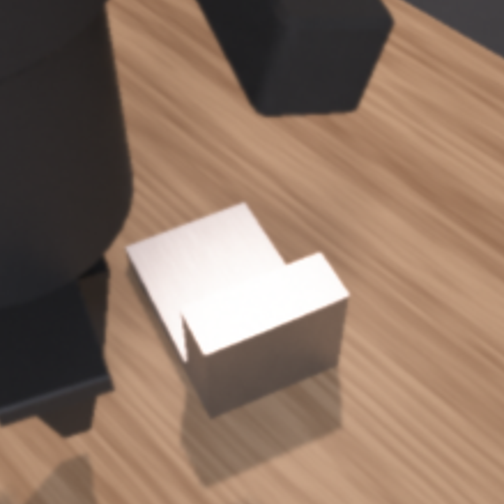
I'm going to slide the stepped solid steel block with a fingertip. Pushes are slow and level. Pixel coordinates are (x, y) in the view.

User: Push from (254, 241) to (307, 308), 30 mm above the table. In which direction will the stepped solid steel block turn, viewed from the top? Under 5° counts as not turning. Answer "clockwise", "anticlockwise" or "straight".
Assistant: clockwise
